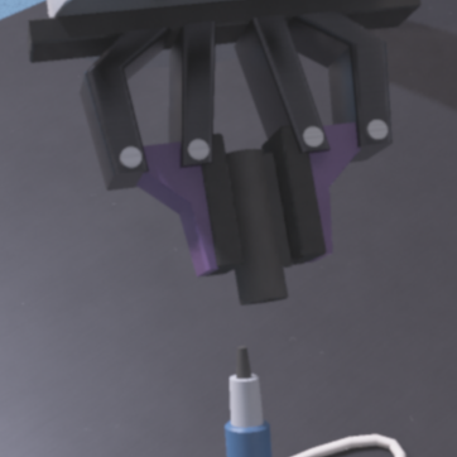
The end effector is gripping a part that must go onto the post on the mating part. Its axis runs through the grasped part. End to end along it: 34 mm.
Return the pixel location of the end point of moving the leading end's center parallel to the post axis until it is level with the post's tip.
[266, 334]

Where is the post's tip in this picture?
[241, 347]

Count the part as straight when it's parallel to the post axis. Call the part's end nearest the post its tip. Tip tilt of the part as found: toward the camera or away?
As found, the tip is tilted 13.0° toward the camera.

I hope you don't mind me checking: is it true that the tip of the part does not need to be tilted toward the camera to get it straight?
Yes

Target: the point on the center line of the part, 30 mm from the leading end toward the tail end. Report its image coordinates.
[242, 172]

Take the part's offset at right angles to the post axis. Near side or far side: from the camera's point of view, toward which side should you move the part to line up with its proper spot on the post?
Near side

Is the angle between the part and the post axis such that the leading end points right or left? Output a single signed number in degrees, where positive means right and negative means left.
5.4

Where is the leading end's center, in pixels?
[264, 301]

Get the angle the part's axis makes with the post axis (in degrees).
14.0 degrees
